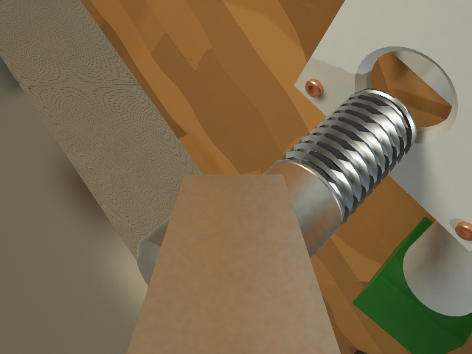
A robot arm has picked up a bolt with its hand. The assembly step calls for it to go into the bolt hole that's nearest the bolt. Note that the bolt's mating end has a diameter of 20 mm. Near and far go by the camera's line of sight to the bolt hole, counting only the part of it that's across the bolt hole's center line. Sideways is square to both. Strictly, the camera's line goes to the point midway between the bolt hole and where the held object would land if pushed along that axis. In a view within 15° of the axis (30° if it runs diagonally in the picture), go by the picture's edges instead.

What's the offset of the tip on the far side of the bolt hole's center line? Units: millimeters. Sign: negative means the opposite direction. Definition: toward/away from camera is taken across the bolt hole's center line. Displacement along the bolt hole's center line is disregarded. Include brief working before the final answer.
Tip at (380,121), bolt hole at (402,97)
Gap along the axis ≈ 1.0 mm
Pushed straight in, it lands at (382,119)
Its miss has a component of 29.8 px farther from the camera
Scale that way ≈ 3.21 px/mm
Offset = 29.8 / 3.21 = 9.3 mm
=> +9.3

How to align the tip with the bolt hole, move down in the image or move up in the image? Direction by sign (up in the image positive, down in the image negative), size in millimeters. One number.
+0.4
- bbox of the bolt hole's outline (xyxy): [361, 55, 448, 136]
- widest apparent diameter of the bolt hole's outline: 93 px
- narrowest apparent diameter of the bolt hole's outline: 73 px
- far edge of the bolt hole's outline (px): (378,121)
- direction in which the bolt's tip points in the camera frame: [0.68, -0.58, 0.45]
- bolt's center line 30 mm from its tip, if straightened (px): (306,194)
